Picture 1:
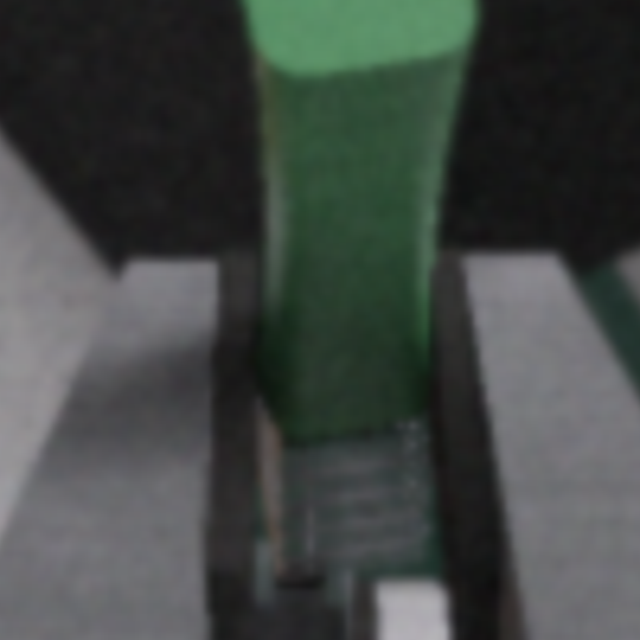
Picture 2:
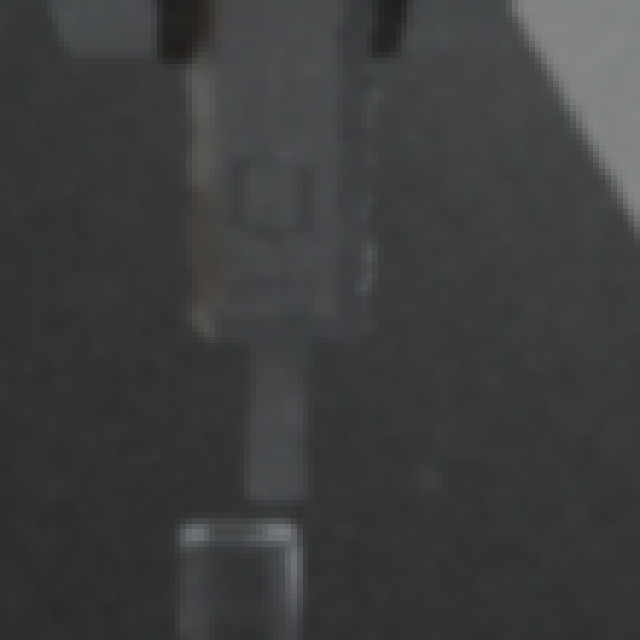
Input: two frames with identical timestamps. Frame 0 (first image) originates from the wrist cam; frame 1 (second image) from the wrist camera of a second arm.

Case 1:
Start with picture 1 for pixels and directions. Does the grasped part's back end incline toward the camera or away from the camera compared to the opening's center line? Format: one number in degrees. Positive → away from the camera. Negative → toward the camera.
-2
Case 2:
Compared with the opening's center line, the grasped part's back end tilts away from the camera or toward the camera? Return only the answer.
Toward
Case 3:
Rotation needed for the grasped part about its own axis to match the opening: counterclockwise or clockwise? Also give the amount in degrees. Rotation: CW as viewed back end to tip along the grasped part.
Hard to tell from this view: somewhere between 17 degrees clockwise and 14 degrees counterclockwise. A closer look or another angle would help.
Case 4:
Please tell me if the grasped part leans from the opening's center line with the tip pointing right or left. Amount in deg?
Left, 1 degree
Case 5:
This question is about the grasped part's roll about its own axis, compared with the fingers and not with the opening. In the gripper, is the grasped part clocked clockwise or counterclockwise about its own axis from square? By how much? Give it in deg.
Can't tell exactly from this view: somewhere between 4 degrees clockwise and 27 degrees counterclockwise. A closer look or another angle would help.
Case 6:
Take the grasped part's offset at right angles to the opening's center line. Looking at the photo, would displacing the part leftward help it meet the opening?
Yes
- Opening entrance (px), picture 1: x=299, y=573
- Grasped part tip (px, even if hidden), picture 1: x=335, y=561
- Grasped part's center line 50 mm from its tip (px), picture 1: x=348, y=262
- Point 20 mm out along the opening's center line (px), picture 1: x=296, y=465
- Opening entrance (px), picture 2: x=237, y=533
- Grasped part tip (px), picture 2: x=277, y=499
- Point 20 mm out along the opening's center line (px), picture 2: x=233, y=227
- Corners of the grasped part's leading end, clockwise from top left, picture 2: x=246, y=497, x=302, y=494, x=308, y=501, x=251, y=504
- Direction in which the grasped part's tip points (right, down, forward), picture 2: [0.01, 0.94, 0.35]
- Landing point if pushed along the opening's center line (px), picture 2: x=277, y=532
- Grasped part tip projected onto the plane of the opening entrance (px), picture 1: x=335, y=572
